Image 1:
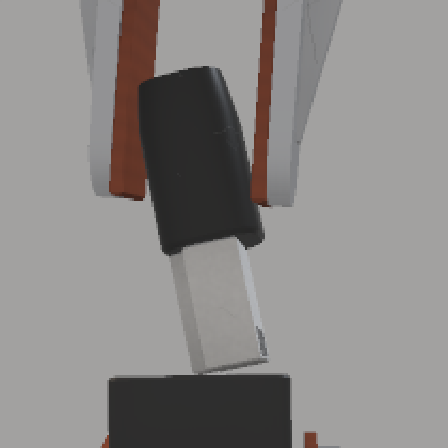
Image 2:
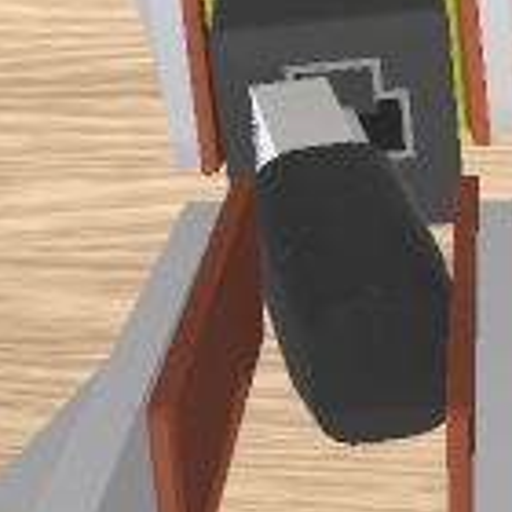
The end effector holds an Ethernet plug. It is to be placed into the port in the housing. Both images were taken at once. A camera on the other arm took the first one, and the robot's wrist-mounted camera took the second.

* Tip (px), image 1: (239, 366)
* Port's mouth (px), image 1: (205, 376)
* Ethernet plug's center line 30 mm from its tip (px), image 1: (192, 134)
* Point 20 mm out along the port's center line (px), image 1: (203, 215)
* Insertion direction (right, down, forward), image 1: [0.01, 1.00, 0.03]
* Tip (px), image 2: (291, 139)
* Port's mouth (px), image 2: (339, 130)
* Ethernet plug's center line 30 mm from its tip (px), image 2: (366, 319)
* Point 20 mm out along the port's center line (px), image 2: (343, 244)
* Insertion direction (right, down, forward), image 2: [-0.09, -0.43, 0.90]
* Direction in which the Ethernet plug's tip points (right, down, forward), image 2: [-0.28, -0.41, 0.87]
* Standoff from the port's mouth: 1.2 mm
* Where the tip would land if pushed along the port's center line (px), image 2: (291, 133)
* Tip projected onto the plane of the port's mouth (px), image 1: (239, 375)
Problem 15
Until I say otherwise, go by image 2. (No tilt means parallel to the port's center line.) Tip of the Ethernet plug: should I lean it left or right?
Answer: Right.
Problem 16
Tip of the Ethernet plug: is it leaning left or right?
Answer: Left.
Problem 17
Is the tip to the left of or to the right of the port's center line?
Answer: Left
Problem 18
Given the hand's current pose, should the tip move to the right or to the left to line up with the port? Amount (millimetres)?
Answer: Right, 4.3 mm
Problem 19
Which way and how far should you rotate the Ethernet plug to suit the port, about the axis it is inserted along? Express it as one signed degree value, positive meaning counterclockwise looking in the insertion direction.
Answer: +3.8°
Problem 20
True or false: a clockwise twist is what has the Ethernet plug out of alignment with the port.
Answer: True
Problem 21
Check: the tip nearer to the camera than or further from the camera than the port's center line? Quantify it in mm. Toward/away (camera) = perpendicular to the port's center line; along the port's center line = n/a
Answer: Further, 0.3 mm
